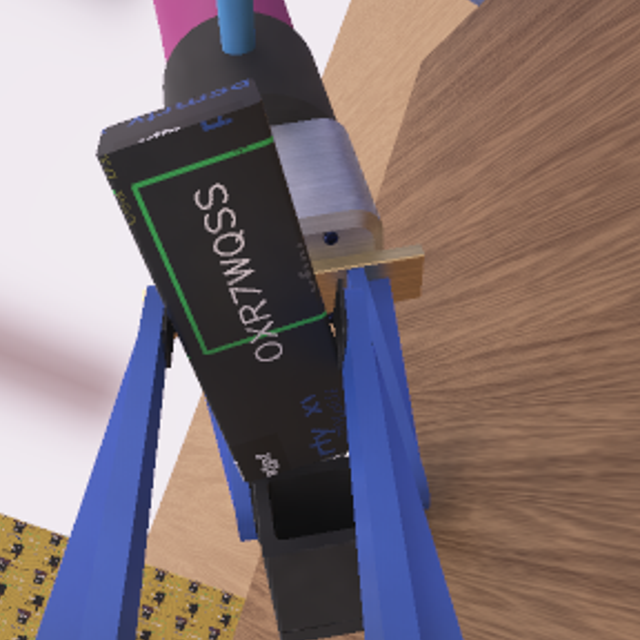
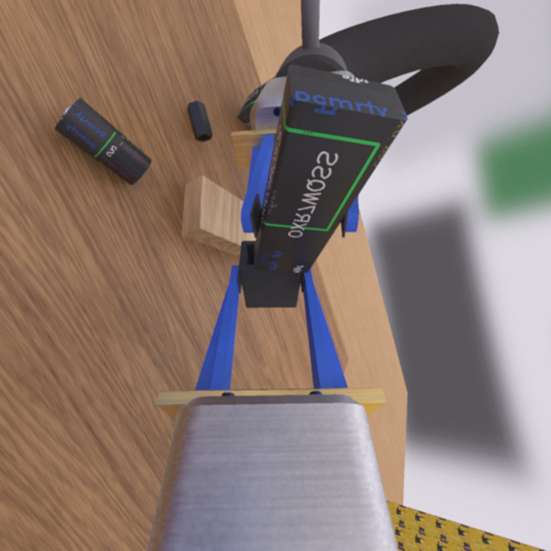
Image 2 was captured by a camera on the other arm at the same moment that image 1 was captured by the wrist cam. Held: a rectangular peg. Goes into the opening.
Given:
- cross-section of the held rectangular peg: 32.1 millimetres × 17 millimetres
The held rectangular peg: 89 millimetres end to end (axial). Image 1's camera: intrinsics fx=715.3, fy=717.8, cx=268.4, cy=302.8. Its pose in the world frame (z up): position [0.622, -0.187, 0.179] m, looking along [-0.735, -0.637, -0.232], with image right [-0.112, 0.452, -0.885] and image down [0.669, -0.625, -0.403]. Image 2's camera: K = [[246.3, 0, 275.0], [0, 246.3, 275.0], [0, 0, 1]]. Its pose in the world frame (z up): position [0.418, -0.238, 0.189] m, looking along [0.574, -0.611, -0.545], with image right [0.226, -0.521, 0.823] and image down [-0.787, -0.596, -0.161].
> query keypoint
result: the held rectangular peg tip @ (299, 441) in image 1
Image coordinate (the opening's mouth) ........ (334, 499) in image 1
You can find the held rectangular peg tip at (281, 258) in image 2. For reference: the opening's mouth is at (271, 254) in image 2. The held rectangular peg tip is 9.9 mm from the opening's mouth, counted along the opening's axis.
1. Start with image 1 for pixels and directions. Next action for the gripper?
Swing the rectangular peg's back end 10 degrees right and 8 degrees closer to the camera, pivoting on its leading end. Shift the rectangular peg 0.007 m right and 0.011 m closer to the camera. Then guide it straight in.
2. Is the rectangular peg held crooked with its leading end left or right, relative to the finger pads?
Right
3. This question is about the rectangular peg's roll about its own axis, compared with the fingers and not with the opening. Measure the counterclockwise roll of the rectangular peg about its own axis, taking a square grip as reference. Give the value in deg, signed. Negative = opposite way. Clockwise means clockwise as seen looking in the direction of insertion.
7
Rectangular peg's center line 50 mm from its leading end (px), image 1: (239, 282)
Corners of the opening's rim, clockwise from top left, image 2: (246, 244), (295, 244), (297, 264), (245, 264)
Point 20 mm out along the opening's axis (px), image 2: (270, 231)
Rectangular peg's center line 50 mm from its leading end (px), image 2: (306, 196)
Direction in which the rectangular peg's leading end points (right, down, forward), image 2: [-0.18, 0.44, 0.88]
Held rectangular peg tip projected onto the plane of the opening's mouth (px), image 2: (281, 268)
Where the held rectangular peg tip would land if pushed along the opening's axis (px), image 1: (302, 464)
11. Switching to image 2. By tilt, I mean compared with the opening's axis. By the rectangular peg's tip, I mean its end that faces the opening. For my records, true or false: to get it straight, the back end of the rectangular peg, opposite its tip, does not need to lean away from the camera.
False
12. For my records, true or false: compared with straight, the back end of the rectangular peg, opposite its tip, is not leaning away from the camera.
True
